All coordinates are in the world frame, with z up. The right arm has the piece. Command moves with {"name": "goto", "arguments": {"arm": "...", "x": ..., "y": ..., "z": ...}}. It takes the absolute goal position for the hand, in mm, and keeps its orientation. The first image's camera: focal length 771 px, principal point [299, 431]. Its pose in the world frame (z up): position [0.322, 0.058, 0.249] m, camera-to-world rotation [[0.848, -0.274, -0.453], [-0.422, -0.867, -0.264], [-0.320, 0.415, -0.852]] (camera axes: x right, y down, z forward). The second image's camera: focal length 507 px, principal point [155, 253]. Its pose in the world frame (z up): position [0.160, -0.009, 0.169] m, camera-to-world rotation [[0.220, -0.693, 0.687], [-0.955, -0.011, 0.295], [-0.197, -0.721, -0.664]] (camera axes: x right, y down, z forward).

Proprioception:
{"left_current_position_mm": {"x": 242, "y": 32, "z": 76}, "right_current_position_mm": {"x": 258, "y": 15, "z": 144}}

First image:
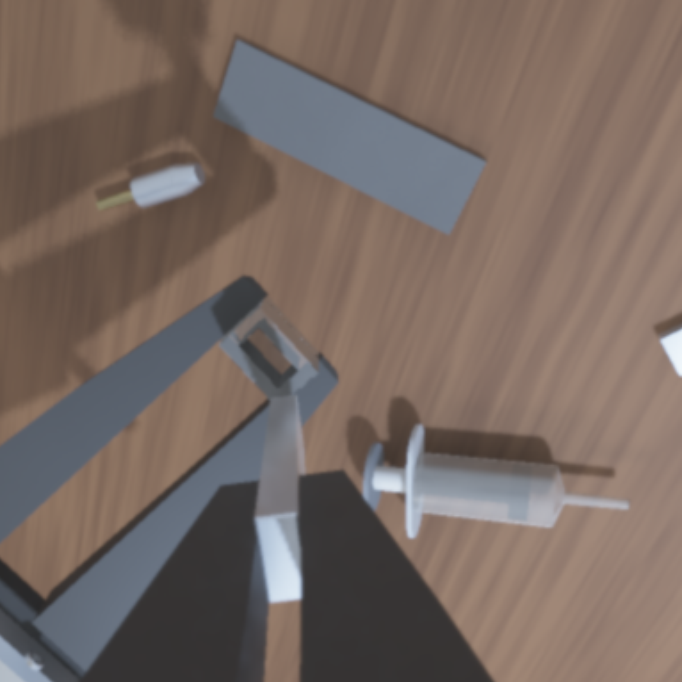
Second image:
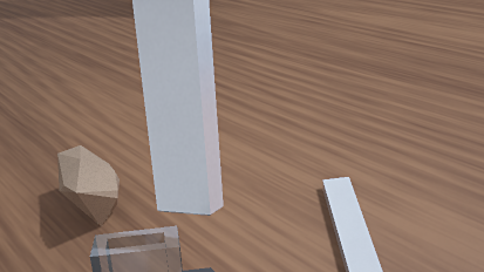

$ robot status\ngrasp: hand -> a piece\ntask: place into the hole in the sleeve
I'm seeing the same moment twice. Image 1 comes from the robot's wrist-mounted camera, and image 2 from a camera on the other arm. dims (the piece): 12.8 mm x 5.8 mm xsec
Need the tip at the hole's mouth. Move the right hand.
{"name": "goto", "arguments": {"arm": "right", "x": 257, "y": 29, "z": 136}}
